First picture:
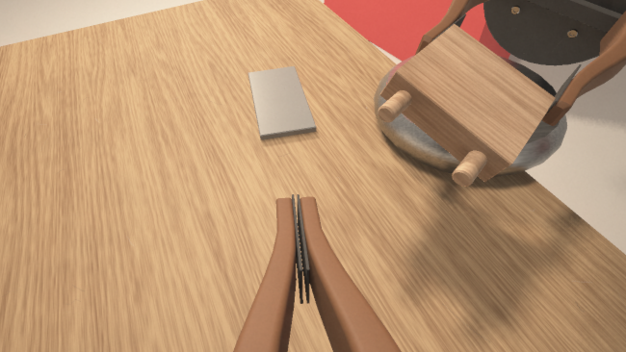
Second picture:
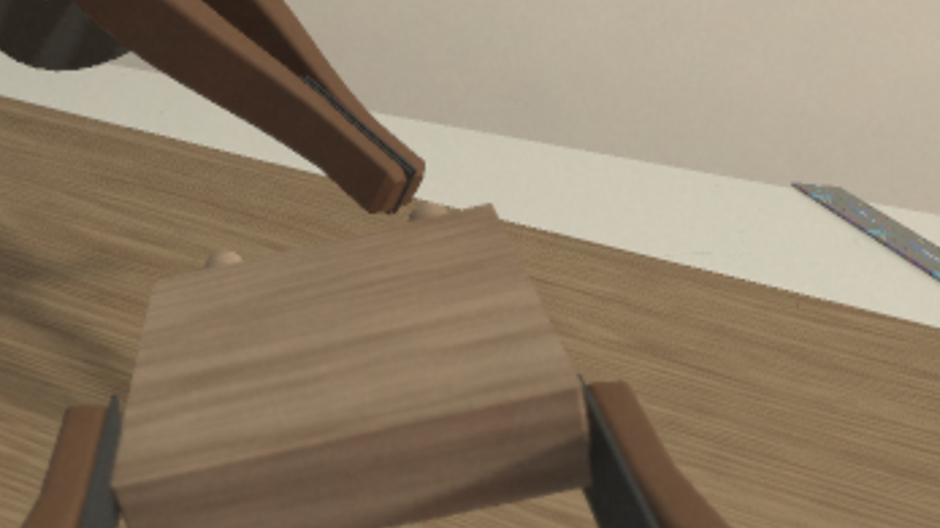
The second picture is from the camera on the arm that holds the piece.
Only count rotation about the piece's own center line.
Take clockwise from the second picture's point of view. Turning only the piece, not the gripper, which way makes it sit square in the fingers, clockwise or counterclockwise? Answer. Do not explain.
clockwise
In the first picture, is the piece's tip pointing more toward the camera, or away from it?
toward
